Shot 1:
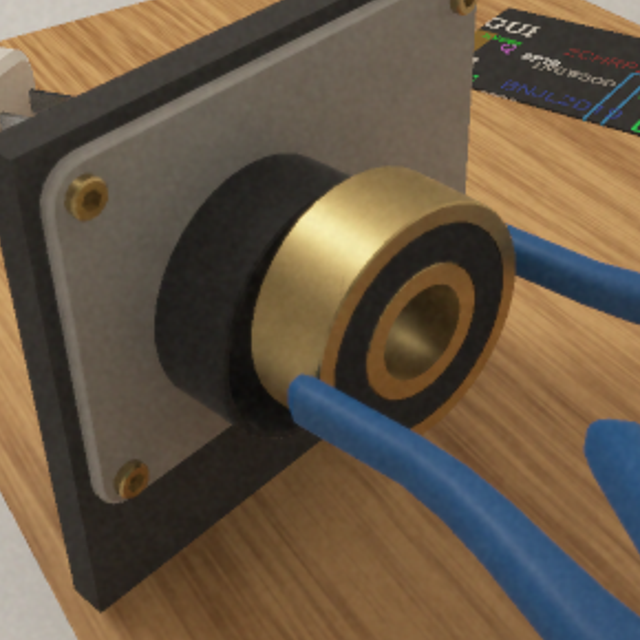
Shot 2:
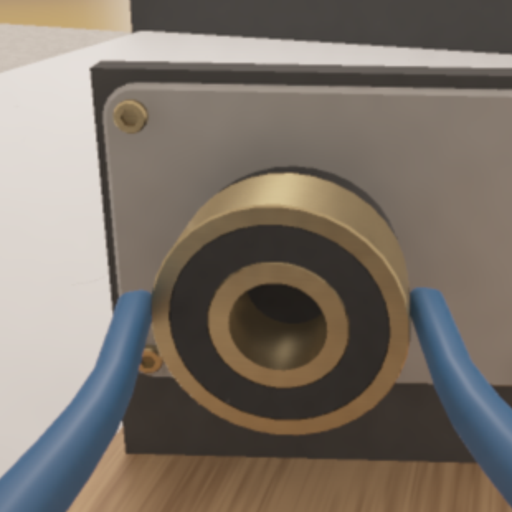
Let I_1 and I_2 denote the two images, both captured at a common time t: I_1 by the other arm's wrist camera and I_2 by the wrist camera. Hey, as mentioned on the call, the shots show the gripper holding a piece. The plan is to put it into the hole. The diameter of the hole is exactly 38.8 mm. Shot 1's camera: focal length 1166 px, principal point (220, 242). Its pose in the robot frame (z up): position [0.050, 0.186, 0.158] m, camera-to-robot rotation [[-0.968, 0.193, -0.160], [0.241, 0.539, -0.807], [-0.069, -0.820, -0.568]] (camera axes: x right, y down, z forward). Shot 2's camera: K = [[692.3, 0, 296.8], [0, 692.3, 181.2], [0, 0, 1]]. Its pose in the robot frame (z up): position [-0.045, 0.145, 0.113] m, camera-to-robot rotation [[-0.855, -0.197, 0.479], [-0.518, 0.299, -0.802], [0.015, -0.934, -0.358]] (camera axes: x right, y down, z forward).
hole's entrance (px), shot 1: (321, 315)
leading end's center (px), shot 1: (355, 291)
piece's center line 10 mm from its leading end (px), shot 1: (406, 322)
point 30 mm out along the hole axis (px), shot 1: (489, 407)
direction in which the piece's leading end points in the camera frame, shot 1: [-0.61, -0.39, 0.68]
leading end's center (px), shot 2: (289, 284)
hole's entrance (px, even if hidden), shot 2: (290, 305)
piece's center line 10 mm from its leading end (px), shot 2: (280, 316)
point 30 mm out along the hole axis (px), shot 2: (283, 422)
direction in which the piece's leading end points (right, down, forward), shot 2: [0.12, -0.33, 0.94]
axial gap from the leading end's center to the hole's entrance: 6.6 mm
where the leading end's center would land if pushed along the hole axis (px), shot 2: (290, 265)
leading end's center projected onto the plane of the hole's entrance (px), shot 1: (320, 273)

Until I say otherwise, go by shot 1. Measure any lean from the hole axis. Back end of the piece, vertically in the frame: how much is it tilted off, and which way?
3°, down

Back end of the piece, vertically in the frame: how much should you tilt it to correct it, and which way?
3°, up

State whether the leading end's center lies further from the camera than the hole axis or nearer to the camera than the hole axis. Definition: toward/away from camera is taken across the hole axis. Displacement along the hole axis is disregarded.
nearer

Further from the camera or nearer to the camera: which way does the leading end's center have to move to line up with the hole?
further

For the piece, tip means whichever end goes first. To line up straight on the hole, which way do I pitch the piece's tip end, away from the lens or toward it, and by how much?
Toward the lens, 5°

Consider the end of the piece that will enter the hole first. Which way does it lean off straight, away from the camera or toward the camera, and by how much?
Away from the camera, 5°
